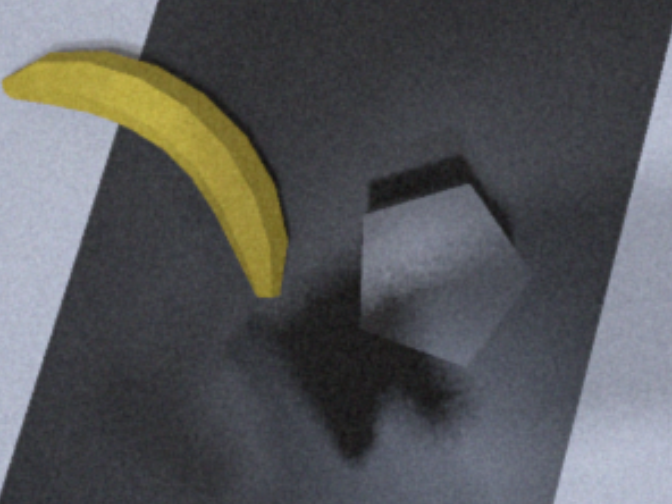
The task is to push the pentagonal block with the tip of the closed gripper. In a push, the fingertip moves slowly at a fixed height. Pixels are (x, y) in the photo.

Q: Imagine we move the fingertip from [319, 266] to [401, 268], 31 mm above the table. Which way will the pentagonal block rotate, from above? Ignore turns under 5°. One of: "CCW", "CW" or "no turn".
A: no turn
